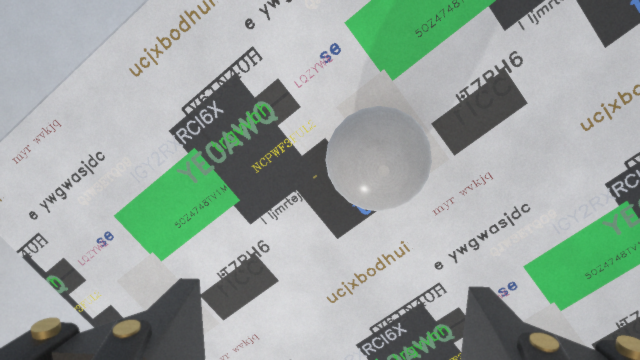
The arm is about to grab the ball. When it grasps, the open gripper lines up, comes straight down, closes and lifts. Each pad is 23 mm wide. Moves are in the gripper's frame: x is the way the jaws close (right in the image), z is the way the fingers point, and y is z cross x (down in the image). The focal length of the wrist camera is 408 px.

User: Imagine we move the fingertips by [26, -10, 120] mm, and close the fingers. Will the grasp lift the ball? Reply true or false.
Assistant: false

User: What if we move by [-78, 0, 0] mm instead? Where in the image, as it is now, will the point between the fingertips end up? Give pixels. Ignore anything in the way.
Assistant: [21, 314]

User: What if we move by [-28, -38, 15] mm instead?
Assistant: [224, 156]

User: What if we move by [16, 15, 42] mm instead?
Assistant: [378, 292]

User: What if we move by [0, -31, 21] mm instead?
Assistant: [334, 179]

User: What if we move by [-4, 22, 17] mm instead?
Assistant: [316, 352]
